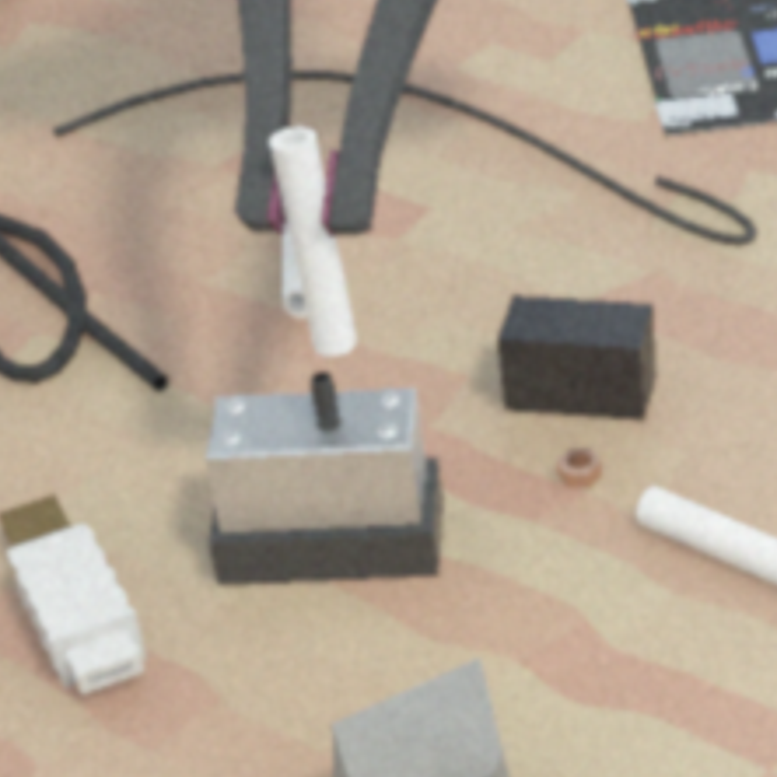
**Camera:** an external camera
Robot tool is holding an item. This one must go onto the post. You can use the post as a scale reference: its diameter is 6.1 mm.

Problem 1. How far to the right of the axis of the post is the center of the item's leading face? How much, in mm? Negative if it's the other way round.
+4.3
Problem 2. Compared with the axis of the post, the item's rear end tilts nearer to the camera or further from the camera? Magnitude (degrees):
further, 5.3°
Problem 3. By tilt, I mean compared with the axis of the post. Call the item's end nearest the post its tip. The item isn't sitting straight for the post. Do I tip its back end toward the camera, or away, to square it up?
Toward
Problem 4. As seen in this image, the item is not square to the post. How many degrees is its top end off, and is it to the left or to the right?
2.0 degrees, to the left
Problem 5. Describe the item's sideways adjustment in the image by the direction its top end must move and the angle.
Right, 2.0°
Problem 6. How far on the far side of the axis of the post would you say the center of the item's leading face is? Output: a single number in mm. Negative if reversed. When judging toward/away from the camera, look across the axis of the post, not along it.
-1.5
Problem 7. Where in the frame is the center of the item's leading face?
x=335, y=345
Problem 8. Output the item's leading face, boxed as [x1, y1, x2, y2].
[314, 334, 355, 356]
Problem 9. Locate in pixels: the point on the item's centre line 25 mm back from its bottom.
x=314, y=247
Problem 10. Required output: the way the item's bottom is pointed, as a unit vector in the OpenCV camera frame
[0.10, 0.77, 0.63]
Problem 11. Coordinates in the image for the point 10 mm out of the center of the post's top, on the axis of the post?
x=314, y=341
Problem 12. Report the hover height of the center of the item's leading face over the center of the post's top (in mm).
9.2 mm
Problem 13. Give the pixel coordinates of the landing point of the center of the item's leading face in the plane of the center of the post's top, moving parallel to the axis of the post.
x=340, y=377
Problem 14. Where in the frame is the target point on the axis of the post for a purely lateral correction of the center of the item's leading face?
x=315, y=344
